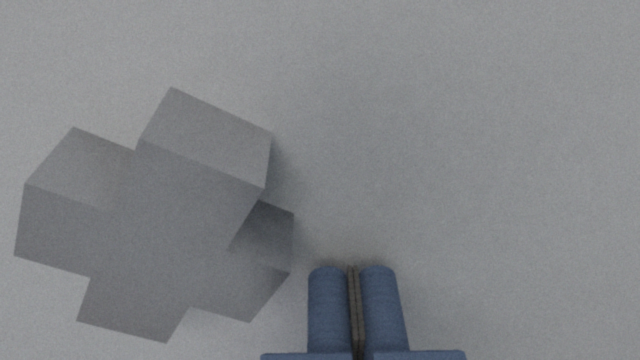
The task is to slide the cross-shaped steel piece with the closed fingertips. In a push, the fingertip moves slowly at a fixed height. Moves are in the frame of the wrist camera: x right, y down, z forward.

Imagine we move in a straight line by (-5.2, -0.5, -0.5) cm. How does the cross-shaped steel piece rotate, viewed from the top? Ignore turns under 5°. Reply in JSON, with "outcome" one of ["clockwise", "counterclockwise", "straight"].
{"outcome": "clockwise"}
